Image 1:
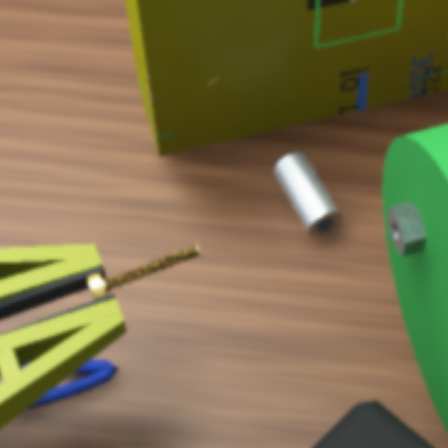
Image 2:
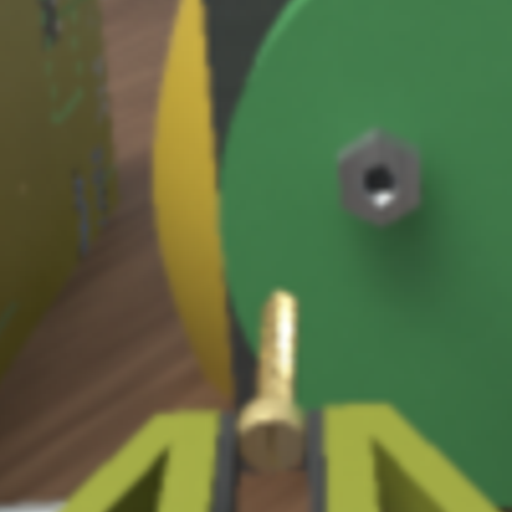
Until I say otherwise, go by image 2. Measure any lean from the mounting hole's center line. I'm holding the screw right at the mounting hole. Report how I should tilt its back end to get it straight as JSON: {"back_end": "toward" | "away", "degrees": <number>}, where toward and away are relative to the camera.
{"back_end": "toward", "degrees": 7.1}
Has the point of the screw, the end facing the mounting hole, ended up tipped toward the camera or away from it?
Toward the camera
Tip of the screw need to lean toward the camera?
No
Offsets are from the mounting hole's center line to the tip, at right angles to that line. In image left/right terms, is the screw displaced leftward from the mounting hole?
Yes
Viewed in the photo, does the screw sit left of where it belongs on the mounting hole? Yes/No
Yes
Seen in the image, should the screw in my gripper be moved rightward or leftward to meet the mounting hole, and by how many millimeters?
Rightward, 8 mm
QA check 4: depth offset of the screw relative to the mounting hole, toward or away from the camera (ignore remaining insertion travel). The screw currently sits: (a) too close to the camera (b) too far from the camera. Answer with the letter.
b
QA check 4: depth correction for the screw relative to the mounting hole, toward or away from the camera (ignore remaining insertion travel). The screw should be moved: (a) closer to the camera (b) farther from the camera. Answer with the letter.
a
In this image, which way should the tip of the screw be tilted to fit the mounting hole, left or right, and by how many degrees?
Right, 3.4 degrees
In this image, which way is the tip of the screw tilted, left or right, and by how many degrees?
Left, 3.4 degrees
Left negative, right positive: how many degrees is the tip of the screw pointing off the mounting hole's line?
-3.4°
